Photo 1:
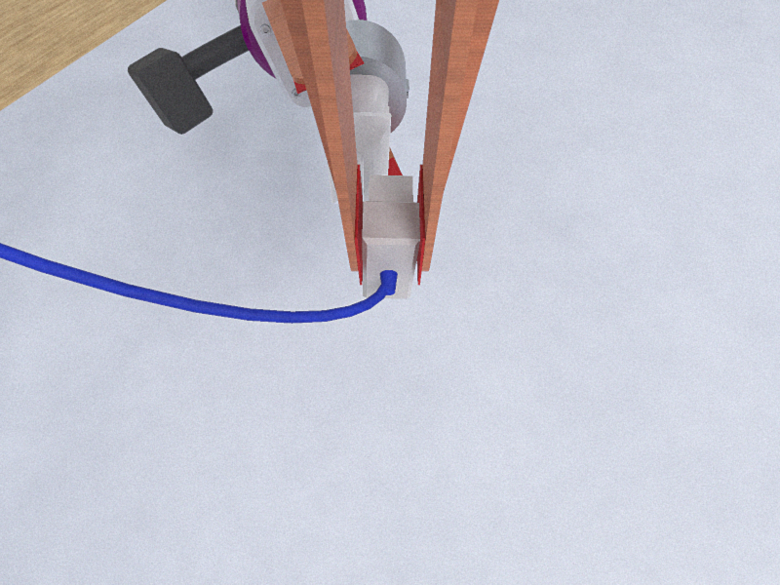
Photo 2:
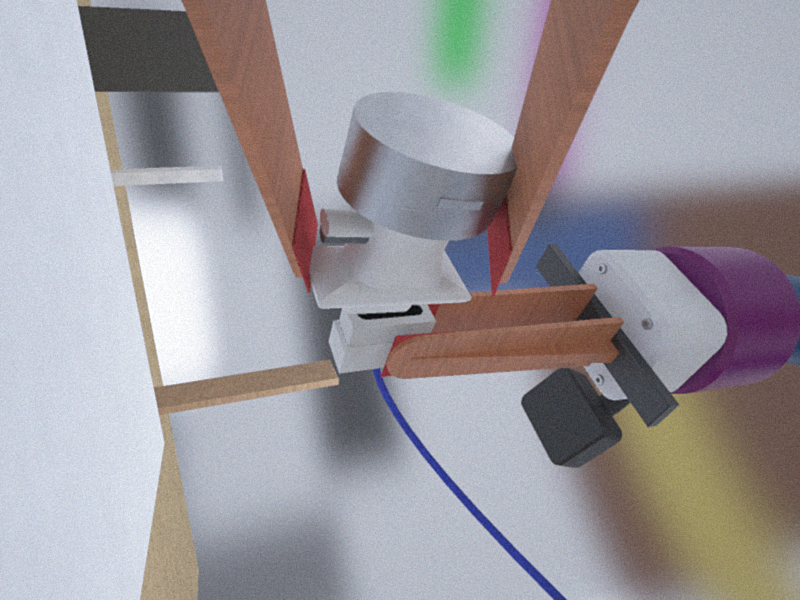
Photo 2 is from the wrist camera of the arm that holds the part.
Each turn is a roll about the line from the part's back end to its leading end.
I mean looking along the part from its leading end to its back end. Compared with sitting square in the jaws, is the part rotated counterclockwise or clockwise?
clockwise

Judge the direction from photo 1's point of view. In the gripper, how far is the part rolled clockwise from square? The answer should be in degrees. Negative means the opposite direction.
21

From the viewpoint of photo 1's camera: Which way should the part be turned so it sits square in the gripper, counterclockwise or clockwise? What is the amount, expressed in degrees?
counterclockwise, 21°

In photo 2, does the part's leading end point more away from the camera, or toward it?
away

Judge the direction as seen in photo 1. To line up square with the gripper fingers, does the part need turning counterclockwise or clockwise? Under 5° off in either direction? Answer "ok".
counterclockwise
